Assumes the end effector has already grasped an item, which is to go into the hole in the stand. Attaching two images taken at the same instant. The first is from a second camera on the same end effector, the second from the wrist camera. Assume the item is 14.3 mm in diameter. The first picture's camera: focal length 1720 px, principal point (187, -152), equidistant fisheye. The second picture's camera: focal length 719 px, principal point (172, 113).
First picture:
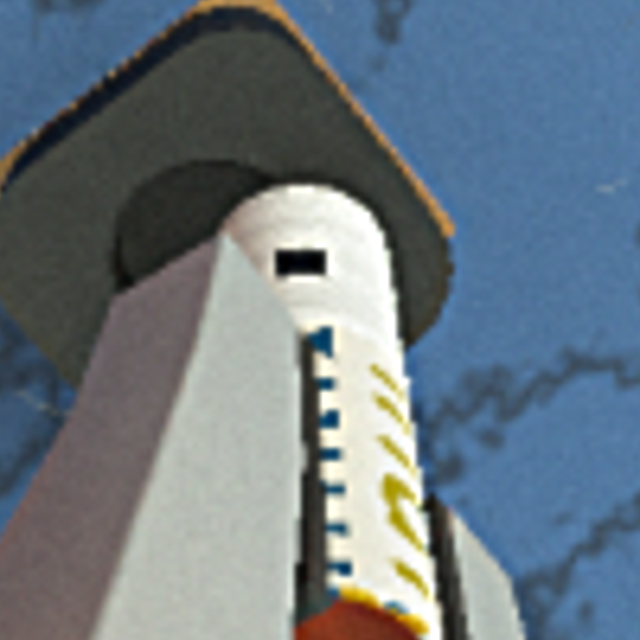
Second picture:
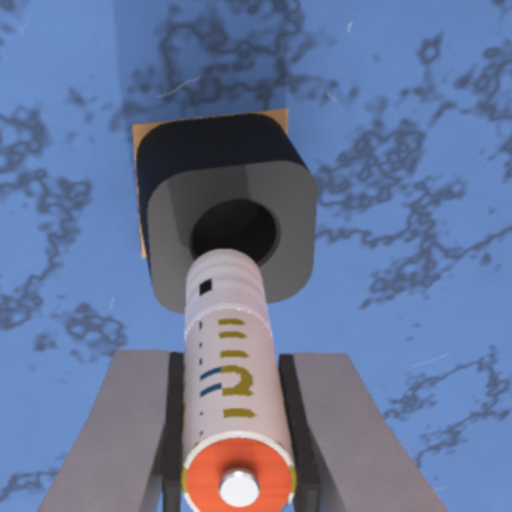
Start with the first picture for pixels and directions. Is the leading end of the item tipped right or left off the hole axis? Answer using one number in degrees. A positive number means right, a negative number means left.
3

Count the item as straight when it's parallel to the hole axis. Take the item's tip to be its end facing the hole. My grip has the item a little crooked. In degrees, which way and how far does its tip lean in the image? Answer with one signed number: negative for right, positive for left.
-3°

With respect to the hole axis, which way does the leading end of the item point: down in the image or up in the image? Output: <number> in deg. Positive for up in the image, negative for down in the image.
15

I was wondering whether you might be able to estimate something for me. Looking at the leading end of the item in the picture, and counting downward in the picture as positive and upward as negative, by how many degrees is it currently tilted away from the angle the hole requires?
-15°

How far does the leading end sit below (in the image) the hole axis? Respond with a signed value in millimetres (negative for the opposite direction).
-1.3

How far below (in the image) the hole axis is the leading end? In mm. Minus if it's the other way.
-1.3
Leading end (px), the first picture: (298, 262)
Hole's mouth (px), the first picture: (211, 263)
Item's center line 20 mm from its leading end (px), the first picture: (305, 397)
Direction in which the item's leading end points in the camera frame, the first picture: [0.03, -0.26, 0.96]
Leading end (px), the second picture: (224, 282)
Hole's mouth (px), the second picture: (235, 238)
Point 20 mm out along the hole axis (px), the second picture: (262, 309)
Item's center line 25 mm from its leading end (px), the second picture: (229, 361)
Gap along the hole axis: 4.7 mm
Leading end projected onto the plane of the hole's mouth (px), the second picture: (218, 267)
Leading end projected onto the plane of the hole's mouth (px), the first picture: (294, 248)

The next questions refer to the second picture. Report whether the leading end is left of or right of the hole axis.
Left
